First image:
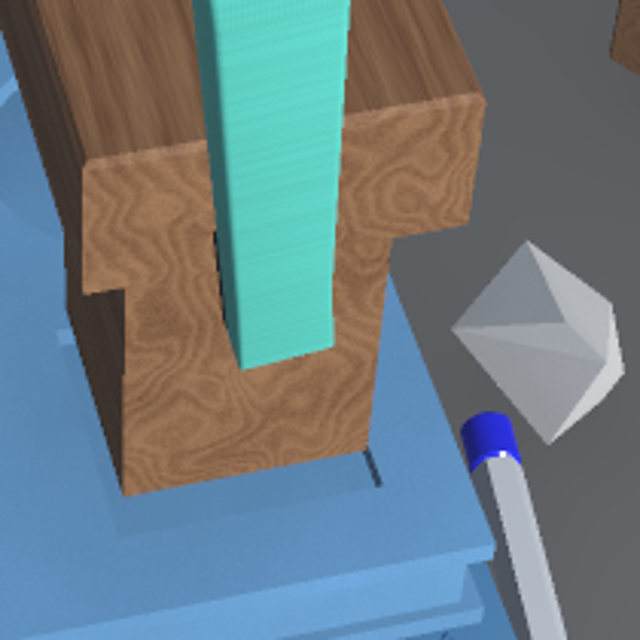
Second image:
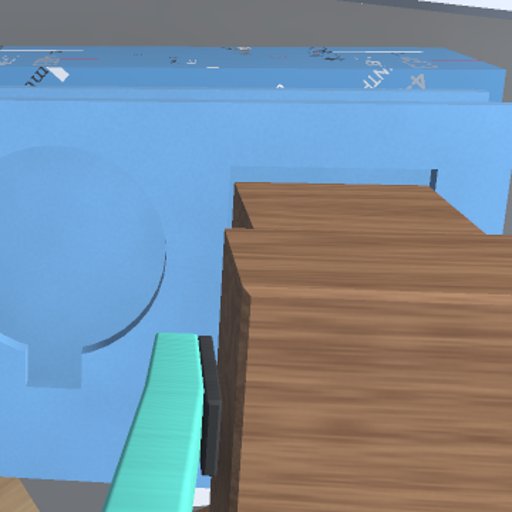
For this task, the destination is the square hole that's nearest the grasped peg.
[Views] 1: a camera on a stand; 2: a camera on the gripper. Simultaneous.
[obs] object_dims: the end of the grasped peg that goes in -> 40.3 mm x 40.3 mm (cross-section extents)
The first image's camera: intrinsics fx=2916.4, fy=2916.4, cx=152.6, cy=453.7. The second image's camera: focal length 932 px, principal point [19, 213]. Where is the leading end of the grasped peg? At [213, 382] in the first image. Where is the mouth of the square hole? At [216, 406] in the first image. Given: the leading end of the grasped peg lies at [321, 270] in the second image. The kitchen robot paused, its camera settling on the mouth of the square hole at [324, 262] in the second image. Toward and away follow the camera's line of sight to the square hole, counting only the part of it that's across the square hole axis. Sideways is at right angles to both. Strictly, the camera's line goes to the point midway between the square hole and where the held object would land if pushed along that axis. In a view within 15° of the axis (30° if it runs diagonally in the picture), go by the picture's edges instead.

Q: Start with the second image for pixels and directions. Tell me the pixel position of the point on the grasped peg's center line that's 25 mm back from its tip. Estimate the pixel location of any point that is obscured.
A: [345, 313]
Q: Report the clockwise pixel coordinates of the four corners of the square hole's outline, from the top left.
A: [230, 165], [437, 169], [415, 355], [220, 348]
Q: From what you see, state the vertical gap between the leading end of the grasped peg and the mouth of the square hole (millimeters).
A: 5
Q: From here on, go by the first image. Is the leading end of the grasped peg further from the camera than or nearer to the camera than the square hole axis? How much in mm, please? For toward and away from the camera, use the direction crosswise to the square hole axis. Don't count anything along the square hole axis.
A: 1 mm further
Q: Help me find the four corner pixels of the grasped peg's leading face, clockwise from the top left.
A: [73, 316], [293, 276], [357, 450], [128, 494]
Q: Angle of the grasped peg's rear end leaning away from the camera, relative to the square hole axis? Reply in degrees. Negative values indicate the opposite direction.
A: 0
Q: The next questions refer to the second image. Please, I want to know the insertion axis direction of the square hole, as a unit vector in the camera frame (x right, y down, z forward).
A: [0.12, -0.28, 0.95]
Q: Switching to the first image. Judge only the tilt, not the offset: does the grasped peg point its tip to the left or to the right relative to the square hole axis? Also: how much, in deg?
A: 0°
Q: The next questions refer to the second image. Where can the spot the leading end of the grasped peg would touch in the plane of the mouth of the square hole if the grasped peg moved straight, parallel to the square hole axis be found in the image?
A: [317, 263]
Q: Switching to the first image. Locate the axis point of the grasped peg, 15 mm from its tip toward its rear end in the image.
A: [216, 323]
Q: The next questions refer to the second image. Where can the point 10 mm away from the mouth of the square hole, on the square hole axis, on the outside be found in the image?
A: [333, 277]
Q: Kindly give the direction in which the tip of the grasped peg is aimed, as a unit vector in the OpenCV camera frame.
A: [0.12, -0.28, 0.95]
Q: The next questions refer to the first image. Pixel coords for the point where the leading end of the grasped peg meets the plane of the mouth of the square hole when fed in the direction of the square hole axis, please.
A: [212, 399]
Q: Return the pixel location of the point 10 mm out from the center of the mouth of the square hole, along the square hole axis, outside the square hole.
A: [218, 368]
